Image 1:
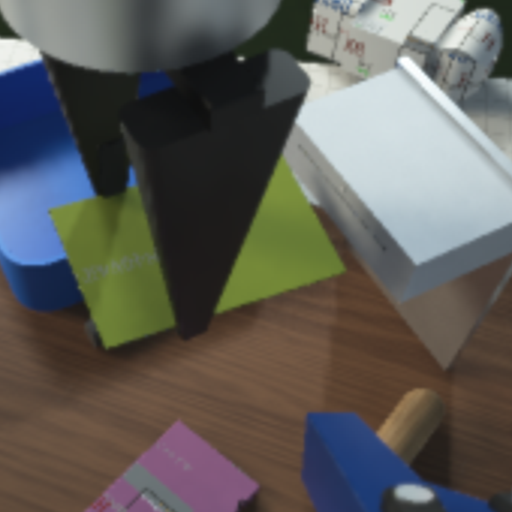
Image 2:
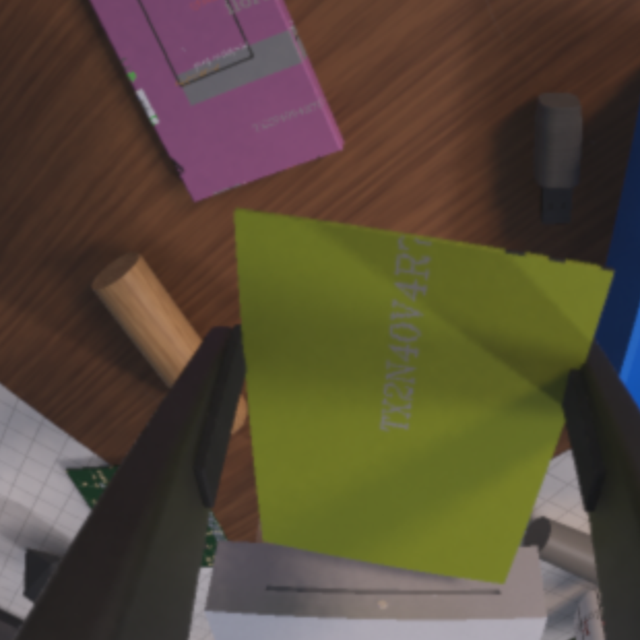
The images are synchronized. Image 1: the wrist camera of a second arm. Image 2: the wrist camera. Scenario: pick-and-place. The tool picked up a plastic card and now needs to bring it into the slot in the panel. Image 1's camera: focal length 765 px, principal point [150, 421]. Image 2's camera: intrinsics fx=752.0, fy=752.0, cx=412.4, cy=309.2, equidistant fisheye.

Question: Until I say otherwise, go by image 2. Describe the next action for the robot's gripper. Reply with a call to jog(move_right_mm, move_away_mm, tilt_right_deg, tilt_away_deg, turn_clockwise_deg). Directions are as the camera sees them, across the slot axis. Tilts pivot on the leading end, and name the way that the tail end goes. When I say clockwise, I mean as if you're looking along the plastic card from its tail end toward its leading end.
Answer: jog(-0.2, 0.1, -4, 4, -8)
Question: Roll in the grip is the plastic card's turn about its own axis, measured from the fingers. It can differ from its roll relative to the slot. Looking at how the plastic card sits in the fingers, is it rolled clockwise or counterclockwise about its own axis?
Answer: clockwise
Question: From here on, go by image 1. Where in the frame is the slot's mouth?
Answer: [340, 195]
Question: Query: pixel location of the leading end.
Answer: [311, 207]
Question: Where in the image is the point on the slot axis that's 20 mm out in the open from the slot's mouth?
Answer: [291, 216]
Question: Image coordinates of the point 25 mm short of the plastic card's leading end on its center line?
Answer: [246, 226]
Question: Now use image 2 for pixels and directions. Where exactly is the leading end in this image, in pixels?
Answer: [382, 563]
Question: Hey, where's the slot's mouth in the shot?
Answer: [382, 592]
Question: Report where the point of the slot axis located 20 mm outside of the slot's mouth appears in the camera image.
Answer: [381, 541]
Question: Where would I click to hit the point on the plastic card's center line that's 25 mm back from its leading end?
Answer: [390, 498]
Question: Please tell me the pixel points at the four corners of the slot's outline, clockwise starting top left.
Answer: [270, 585], [495, 589], [496, 594], [269, 590]
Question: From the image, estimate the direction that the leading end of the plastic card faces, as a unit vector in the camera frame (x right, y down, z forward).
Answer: [-0.09, 0.76, 0.64]
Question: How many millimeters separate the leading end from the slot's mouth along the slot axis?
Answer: 11.9 mm
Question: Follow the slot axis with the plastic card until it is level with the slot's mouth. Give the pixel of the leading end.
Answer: [383, 592]
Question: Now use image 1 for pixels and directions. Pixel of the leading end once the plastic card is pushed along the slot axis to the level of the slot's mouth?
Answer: [340, 195]
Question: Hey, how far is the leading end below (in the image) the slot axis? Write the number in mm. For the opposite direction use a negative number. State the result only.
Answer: -0.2
